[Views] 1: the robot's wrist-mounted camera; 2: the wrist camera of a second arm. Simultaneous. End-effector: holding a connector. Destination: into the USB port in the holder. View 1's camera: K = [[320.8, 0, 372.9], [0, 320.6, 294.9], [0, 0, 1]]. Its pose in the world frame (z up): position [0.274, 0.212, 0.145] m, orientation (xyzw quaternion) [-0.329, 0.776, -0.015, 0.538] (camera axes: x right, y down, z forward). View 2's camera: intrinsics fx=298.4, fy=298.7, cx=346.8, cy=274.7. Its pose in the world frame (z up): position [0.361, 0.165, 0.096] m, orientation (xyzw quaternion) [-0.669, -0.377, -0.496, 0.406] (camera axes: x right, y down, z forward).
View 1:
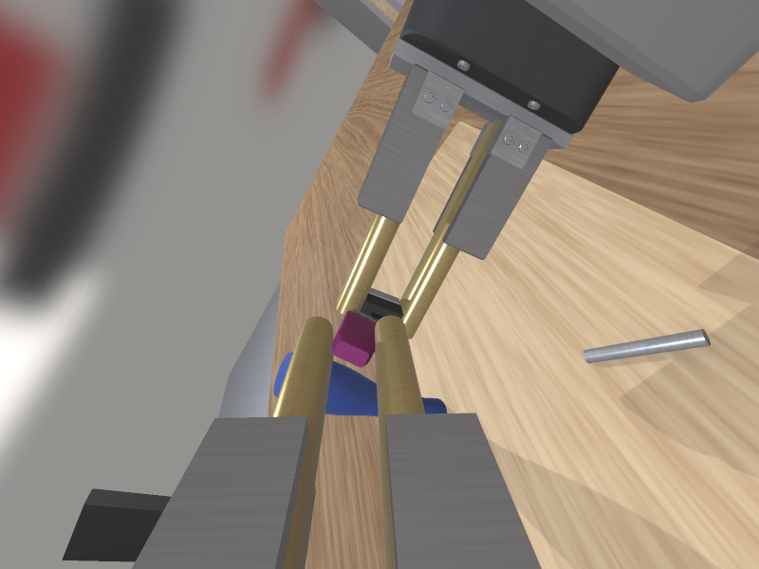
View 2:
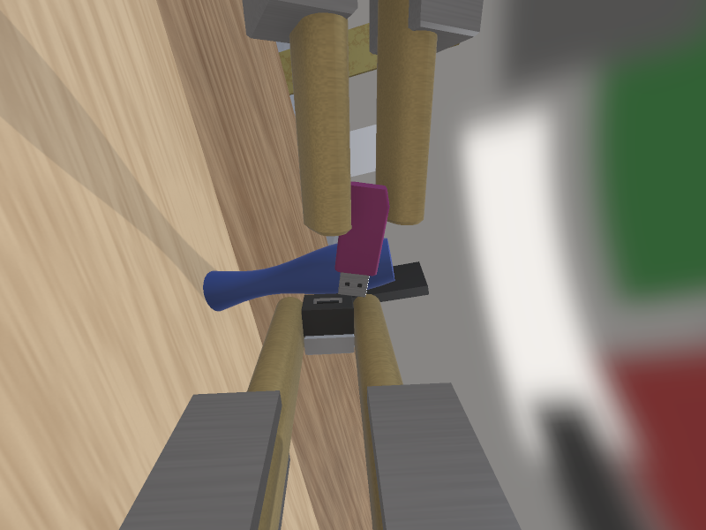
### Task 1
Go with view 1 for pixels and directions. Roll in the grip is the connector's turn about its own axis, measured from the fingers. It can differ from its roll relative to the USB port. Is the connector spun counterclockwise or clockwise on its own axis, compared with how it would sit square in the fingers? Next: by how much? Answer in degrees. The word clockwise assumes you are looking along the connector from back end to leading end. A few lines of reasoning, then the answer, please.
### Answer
Across its leading end, its midline runs from (351, 311) to (371, 321)
Square in the fingers, that would run from (350, 316) to (372, 316)
So it's rolled about 27° clockwise
So: clockwise, 27°

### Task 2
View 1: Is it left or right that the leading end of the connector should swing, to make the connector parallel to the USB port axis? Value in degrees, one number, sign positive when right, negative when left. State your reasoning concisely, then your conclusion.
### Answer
Leading end at (361, 316)
30 mm back along its center line: (355, 338)
If it were straight, that would be at (361, 347)
The difference has a component of 5.2 px left
At about 2.22 px/mm, that's 5.2 / 2.22 = 2.3 mm
Its back end leans asin(2.3 / 30) = 4° that way, so its leading end points right
So: -4

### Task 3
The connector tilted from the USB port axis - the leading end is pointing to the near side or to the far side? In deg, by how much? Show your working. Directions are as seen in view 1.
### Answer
If it were straight, the connector would be seen about 28° from end-on
It's seen about 20° from end-on
Its back end leans 28 - 20 = 8° to the near side, so its leading end points to the far side
So: far side, 8°

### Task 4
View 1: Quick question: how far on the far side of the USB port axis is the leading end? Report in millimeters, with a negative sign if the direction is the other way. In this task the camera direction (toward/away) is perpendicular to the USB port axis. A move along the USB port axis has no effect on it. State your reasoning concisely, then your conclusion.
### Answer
View 1: leading end at (361, 316), USB port at (380, 319)
View 2: leading end at (351, 293), USB port at (327, 300)
Let g be the gap along the axis, d the offset away from view 1's camera, and s the offset to the right in view 1
s ≈ -9.9 mm
In view 1 it looks -2.6 mm out along the axis: 0.48 g + 0.88 d + 0.05 s = -2.6
In view 2 it looks 2.6 mm out along the axis: 0.89 g + 0.42 d - 0.18 s = 2.6
Solving: g = 2.8 mm, d = -3.9 mm
So: -3.9

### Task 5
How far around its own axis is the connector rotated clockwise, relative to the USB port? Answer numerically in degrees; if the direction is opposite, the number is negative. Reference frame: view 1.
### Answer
+3

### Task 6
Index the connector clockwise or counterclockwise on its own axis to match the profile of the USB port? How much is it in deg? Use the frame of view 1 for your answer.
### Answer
counterclockwise, 3°
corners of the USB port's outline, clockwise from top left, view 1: (371, 311), (392, 319), (388, 327), (367, 319)
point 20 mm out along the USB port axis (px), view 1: (382, 338)
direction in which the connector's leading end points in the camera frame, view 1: [0.05, -0.26, 0.96]
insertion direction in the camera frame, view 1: [-0.03, -0.41, 0.91]
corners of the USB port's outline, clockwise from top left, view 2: (313, 298), (342, 297), (342, 302), (312, 304)
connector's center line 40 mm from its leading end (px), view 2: (365, 202)
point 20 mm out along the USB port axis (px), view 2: (325, 257)
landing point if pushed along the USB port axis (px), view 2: (351, 298)
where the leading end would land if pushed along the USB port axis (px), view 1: (361, 314)

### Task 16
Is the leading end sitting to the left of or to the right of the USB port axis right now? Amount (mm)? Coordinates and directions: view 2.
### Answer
right, 10.6 mm

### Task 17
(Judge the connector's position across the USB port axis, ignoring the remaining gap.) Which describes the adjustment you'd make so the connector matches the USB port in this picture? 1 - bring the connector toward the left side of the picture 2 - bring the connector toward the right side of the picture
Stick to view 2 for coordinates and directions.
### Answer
1
